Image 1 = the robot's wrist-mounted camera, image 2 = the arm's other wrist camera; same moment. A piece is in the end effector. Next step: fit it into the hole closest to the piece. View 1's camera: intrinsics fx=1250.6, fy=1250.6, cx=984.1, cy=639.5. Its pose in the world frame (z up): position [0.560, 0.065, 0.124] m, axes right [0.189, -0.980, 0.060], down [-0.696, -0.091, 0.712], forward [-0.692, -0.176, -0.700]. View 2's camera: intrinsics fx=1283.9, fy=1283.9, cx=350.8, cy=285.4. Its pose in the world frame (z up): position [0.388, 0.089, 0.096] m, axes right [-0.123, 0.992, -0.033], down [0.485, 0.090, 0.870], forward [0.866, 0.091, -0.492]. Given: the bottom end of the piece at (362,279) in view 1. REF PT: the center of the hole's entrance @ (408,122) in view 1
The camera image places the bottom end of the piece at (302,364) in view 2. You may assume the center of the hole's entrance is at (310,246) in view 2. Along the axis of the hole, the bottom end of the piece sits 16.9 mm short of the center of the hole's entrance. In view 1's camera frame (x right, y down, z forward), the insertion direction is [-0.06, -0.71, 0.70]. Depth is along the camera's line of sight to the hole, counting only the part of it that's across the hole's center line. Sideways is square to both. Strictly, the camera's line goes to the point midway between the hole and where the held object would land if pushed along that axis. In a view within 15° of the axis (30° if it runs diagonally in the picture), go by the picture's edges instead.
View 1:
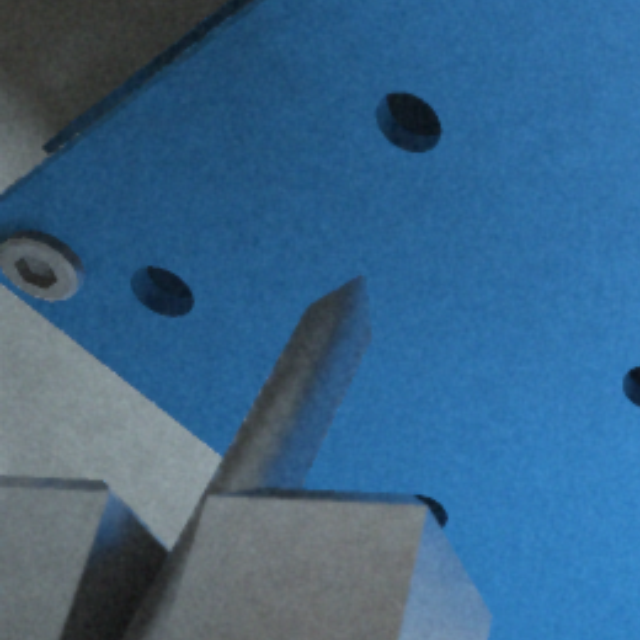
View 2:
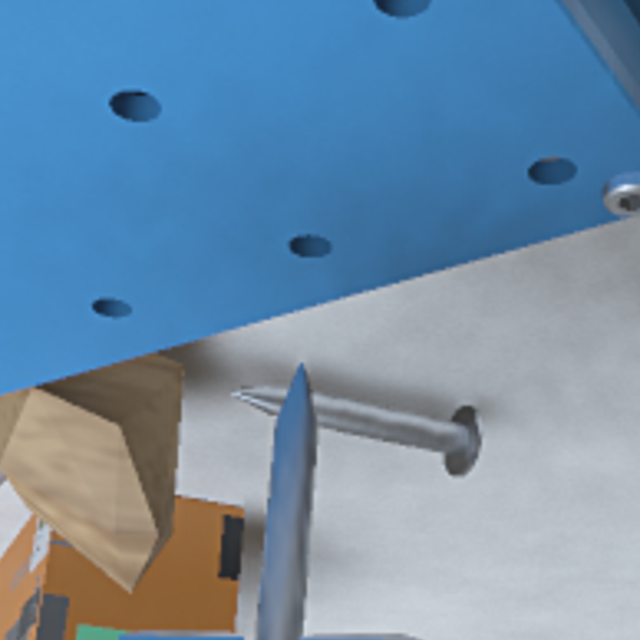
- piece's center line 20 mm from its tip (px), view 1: (278,442)
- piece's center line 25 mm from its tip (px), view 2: (281,606)
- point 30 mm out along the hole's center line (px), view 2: (295,501)
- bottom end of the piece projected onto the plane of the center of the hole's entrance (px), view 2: (310,225)
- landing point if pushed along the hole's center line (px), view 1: (420,175)
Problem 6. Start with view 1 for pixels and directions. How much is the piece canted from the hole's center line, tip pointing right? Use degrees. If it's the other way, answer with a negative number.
-1
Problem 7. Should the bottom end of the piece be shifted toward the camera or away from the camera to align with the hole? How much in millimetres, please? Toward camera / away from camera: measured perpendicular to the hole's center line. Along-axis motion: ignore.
toward, 4 mm
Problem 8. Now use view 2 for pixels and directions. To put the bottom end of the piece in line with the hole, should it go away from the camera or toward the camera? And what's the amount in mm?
away, 4 mm
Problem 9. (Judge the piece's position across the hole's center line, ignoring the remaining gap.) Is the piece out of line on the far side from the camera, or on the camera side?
On the camera side, 4 mm.
